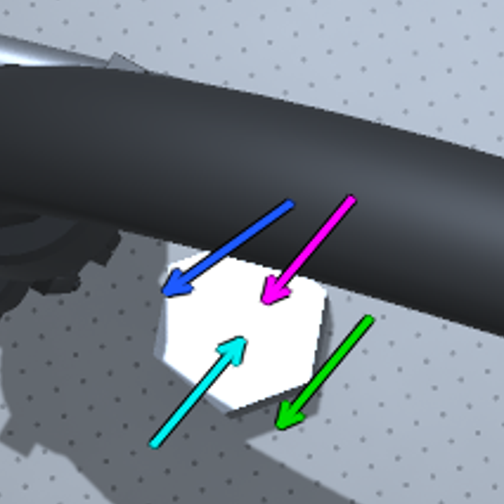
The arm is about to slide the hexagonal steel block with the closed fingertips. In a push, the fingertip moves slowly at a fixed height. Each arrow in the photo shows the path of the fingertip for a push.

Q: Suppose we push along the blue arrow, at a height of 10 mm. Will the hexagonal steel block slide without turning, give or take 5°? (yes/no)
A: no
